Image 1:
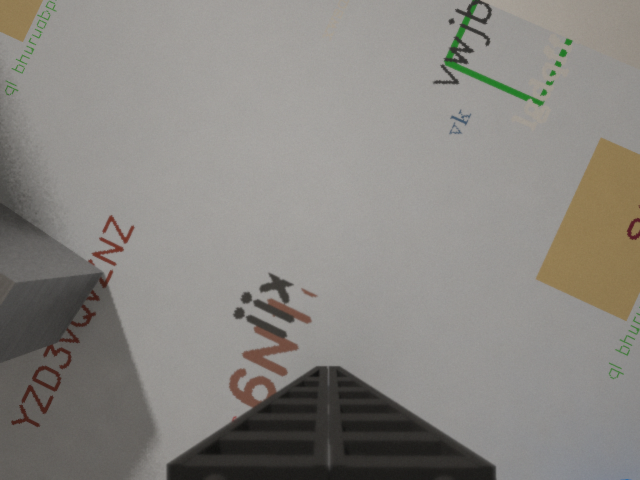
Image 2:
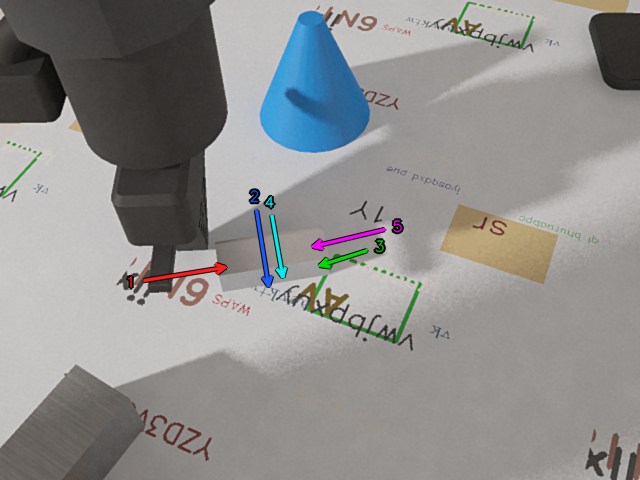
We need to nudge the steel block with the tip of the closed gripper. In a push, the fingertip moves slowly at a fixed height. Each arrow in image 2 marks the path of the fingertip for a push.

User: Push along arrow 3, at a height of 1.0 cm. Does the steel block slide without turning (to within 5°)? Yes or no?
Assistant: No
